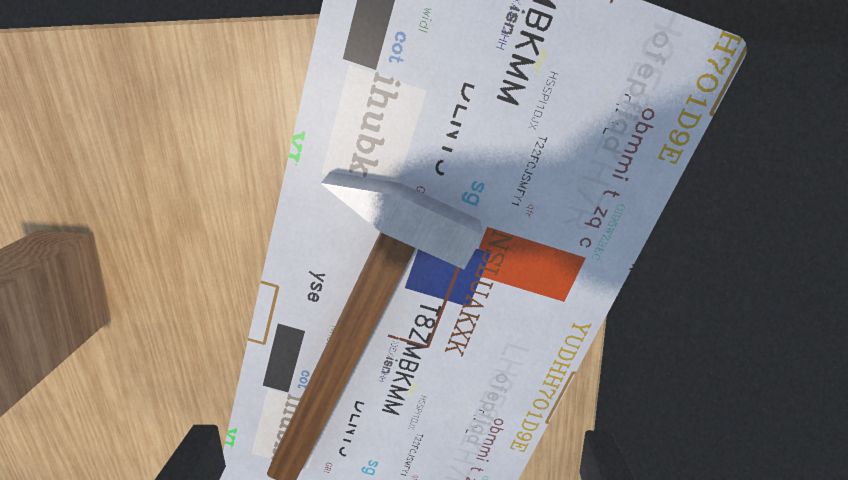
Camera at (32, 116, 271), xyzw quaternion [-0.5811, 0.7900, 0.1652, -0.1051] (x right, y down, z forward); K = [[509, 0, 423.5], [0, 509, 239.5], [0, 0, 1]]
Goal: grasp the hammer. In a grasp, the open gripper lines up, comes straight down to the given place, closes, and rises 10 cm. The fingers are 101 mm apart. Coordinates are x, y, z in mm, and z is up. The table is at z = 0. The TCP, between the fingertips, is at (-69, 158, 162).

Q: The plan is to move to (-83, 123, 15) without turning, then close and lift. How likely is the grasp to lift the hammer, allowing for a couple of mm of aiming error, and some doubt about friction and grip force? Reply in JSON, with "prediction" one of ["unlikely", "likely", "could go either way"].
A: {"prediction": "unlikely"}
